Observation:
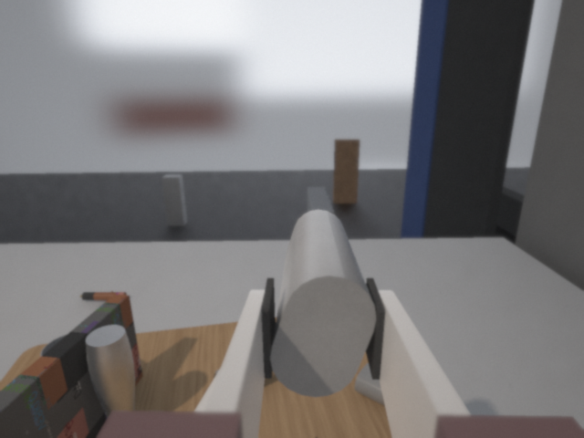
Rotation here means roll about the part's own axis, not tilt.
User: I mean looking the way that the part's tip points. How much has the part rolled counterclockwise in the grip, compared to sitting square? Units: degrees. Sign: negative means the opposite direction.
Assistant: -17.8
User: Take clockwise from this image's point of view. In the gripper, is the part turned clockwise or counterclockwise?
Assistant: clockwise
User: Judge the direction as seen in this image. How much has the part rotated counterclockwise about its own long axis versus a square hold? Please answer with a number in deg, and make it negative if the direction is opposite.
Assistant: -17.8
